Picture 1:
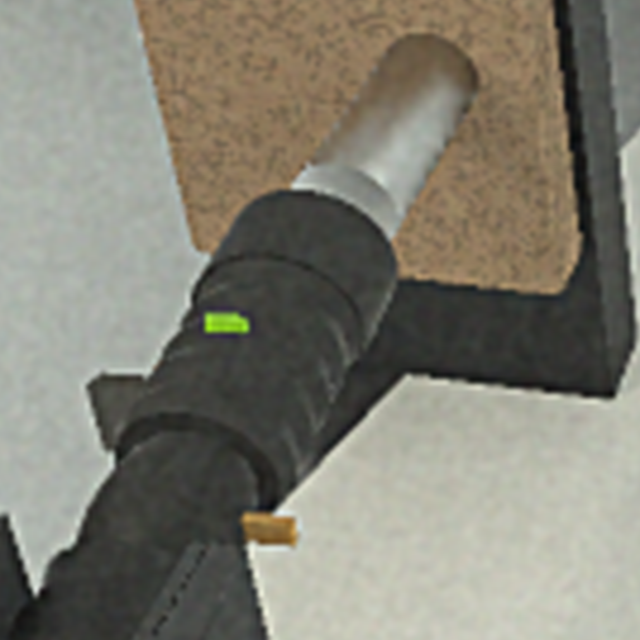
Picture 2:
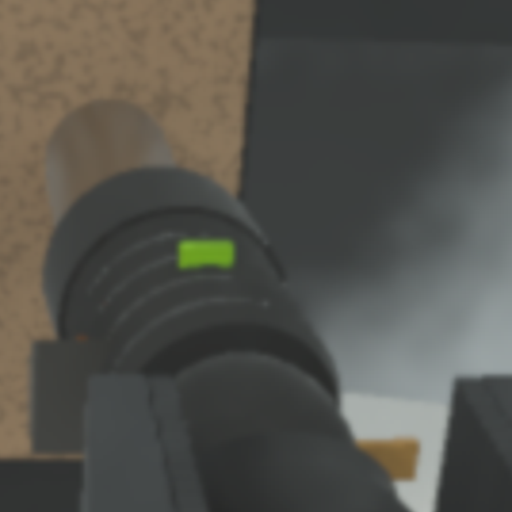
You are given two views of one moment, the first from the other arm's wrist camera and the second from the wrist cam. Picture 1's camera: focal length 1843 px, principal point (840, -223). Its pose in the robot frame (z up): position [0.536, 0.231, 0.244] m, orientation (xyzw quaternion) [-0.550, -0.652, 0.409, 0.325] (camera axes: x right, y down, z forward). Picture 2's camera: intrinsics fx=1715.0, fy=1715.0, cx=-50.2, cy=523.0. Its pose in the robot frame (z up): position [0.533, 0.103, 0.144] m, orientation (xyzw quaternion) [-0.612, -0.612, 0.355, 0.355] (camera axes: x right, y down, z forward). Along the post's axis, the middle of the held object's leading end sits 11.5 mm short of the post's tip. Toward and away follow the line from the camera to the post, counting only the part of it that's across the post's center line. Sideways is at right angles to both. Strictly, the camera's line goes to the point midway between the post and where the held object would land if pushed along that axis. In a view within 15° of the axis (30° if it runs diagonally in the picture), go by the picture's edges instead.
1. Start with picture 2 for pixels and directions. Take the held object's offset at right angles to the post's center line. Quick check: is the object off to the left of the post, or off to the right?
It's off to the right.

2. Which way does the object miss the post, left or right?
right

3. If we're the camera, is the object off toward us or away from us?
toward us

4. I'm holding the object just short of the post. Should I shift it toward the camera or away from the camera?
I should shift it away from the camera.

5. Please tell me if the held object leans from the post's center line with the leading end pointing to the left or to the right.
left

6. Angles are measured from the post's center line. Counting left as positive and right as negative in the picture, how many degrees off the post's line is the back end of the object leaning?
-4°

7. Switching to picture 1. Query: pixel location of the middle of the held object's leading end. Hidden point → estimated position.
(314, 255)

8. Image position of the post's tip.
(344, 208)

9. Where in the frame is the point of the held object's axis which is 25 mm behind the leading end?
(239, 395)

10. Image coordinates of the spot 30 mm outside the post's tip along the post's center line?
(243, 365)

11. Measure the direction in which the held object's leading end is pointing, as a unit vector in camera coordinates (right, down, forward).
[0.11, -0.45, 0.89]

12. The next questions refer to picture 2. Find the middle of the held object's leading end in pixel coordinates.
(150, 271)

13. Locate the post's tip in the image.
(128, 248)

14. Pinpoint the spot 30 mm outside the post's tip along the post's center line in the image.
(157, 359)

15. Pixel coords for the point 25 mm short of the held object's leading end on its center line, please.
(198, 369)

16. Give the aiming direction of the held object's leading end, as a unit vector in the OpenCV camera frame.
[-0.08, -0.49, 0.87]

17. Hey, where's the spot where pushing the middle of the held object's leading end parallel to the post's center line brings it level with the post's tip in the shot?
(139, 232)

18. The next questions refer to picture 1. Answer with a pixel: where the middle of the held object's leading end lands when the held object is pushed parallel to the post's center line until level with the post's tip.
(350, 199)
